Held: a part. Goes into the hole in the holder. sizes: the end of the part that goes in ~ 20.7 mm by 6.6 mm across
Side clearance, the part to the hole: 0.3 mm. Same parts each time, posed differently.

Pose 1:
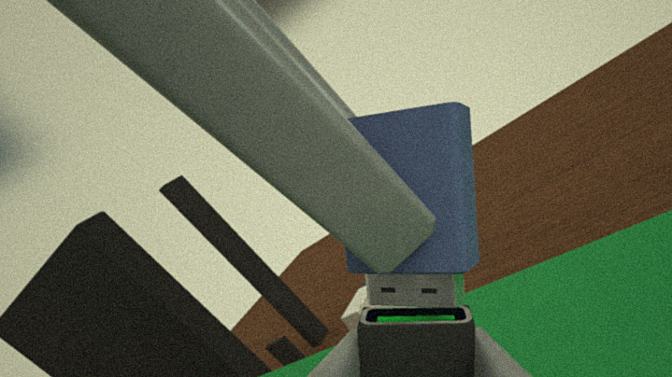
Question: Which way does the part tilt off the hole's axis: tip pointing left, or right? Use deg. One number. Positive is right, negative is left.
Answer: +4

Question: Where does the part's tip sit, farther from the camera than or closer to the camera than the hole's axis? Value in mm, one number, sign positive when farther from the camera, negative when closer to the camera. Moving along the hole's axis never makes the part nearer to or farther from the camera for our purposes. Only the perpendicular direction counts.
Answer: 0.0

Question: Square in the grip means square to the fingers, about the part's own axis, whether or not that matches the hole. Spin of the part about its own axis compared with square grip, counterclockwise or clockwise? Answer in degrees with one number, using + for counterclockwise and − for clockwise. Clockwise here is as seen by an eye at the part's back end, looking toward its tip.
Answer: -22

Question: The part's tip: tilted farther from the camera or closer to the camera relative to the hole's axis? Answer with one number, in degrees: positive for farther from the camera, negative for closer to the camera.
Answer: -6

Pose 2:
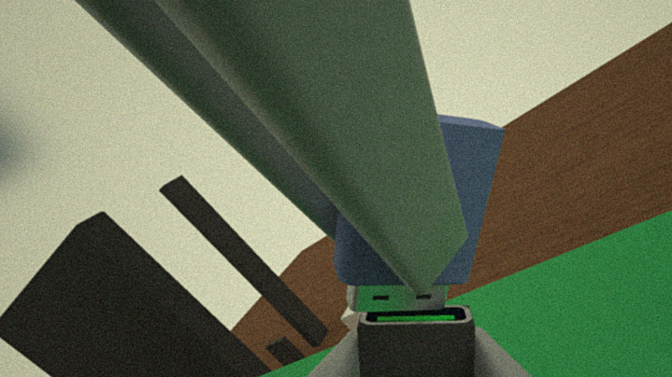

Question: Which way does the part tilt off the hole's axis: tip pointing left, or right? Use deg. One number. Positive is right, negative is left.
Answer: -10

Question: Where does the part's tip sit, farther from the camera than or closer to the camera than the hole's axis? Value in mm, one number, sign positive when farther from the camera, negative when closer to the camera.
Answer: -0.3

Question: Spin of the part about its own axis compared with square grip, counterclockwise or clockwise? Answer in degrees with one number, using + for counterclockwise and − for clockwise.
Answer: -29

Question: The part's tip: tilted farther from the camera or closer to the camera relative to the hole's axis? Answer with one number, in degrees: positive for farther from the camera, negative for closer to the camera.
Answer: +9

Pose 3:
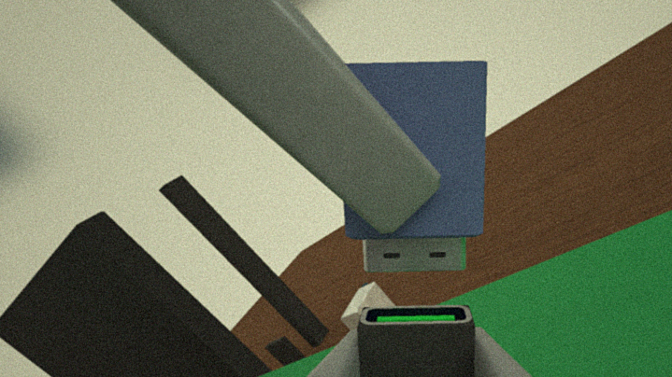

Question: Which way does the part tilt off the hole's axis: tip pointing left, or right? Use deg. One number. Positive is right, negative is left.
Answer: 0

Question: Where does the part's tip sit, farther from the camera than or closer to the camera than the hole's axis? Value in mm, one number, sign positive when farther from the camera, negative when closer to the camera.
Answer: 0.0

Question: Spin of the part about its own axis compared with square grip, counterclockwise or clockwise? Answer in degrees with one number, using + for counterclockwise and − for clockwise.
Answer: 0

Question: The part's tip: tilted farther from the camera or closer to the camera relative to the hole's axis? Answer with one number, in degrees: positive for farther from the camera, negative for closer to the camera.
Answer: 0
